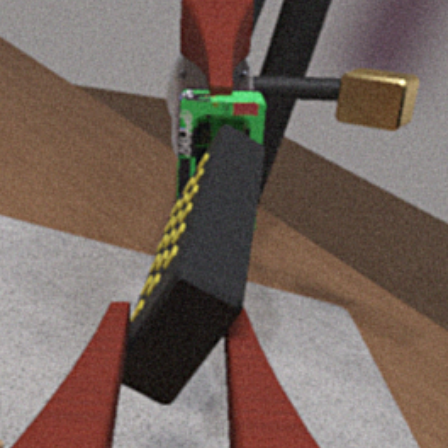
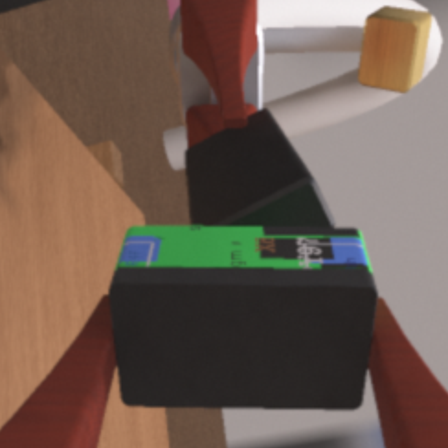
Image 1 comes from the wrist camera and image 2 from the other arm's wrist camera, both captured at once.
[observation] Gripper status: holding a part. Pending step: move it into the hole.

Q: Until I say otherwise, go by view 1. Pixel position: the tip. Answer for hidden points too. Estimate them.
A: x=218, y=178
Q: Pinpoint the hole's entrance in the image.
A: x=219, y=170
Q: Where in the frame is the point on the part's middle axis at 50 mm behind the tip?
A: x=198, y=249
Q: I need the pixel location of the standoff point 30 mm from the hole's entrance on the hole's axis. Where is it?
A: x=221, y=195
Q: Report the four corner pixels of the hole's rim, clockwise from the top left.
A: x=197, y=118, x=246, y=120, x=239, y=217, x=193, y=216
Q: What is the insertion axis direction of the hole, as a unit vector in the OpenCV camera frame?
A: [0.04, -0.48, 0.88]
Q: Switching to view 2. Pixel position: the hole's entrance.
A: x=242, y=287
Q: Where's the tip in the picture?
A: x=264, y=234
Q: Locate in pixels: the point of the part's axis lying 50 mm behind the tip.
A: x=245, y=180
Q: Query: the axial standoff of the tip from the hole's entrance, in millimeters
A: 28.8 mm
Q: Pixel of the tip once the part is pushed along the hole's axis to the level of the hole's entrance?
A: x=266, y=293
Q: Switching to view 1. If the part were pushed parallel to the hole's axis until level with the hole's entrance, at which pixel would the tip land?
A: x=215, y=155
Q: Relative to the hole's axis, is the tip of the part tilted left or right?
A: right
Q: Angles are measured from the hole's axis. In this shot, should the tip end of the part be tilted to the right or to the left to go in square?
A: It should be tilted to the left.
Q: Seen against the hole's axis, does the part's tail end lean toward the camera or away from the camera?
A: away
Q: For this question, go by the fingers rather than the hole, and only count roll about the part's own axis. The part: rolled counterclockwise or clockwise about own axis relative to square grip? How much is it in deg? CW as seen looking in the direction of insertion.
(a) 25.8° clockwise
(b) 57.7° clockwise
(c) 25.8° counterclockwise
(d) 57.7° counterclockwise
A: a
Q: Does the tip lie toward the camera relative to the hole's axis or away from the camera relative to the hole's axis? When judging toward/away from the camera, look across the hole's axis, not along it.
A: toward
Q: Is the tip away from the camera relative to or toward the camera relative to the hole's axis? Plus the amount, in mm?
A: toward, 5.7 mm
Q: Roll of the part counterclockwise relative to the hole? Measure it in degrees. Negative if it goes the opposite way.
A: -27.0
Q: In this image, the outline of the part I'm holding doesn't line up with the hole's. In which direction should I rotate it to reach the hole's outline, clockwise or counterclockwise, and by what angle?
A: Counterclockwise, 27.0°.
